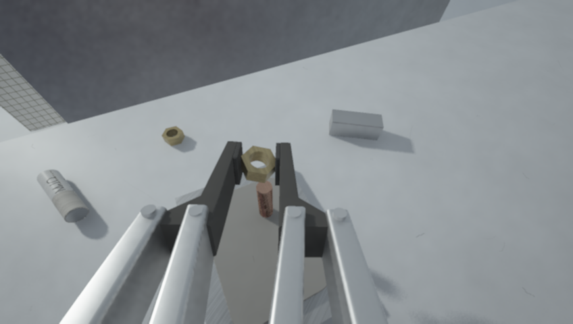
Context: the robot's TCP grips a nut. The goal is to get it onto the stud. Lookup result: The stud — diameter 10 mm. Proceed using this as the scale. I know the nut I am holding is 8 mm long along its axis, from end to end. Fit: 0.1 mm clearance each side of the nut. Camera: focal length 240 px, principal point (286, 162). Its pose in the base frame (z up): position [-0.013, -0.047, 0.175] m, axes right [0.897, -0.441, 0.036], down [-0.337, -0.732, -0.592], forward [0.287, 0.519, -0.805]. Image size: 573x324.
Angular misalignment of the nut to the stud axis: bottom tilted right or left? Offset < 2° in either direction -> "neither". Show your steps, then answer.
Bottom at (257, 169)
10 mm back along its center line: (260, 157)
If it were straight, that would be at (256, 157)
The difference has a component of 3.9 px right
At about 2.05 px/mm, that's 3.9 / 2.05 = 1.9 mm
Its rear end leans asin(1.9 / 10) = 11° that way, so its bottom points left
So: Left
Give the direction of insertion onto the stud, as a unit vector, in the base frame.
[0.00, 0.00, -1.00]
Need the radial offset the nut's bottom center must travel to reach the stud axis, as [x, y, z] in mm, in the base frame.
[3.2, 0.7, 0.0]
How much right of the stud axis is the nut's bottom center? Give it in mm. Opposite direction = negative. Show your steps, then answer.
Bottom at (257, 169), stud at (264, 186)
Gap along the axis ≈ 21.8 mm
Pushed straight on, it lands at (259, 189)
Its miss has a component of 4.8 px left
Scale that way ≈ 1.68 px/mm
Offset = 4.8 / 1.68 = 2.9 mm
So: -2.9
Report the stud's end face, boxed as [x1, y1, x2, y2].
[256, 180, 272, 193]
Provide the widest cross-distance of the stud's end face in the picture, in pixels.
16
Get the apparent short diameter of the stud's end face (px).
14
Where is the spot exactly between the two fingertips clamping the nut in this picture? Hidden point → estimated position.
(259, 155)
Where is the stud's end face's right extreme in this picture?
(272, 186)
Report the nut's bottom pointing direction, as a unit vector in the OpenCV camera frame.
[-0.23, 0.58, 0.79]
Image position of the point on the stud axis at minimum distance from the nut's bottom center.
(262, 165)
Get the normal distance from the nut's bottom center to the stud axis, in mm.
3.3
